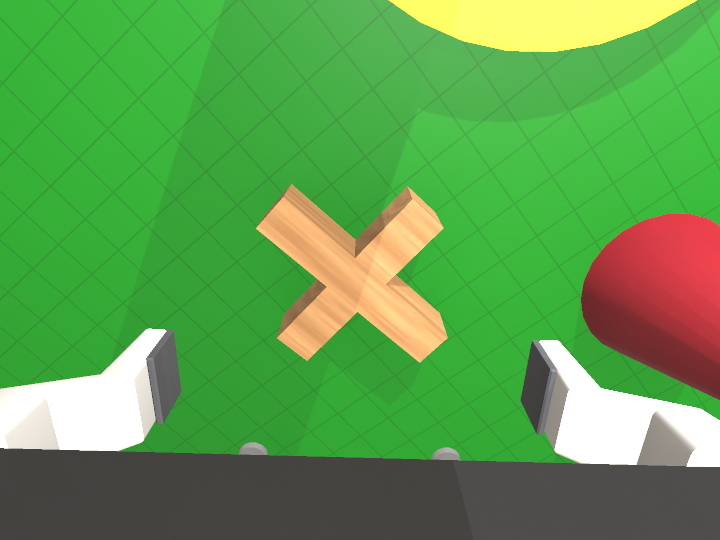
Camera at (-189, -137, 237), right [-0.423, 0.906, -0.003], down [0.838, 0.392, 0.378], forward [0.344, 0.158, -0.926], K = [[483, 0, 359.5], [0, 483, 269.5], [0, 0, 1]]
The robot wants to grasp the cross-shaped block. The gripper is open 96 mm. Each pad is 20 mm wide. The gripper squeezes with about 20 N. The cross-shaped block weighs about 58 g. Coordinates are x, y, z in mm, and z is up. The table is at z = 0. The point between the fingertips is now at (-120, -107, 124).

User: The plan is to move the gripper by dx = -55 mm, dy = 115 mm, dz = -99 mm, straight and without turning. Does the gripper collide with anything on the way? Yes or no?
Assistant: Yes

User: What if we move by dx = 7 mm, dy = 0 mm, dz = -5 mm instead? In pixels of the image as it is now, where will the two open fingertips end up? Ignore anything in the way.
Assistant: (177, 369) and (507, 378)

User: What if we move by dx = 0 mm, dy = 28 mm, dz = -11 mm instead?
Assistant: (279, 374) and (591, 382)

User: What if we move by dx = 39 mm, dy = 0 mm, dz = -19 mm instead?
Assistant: (164, 417) and (446, 425)

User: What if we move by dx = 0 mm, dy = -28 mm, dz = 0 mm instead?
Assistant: (77, 323) and (437, 333)
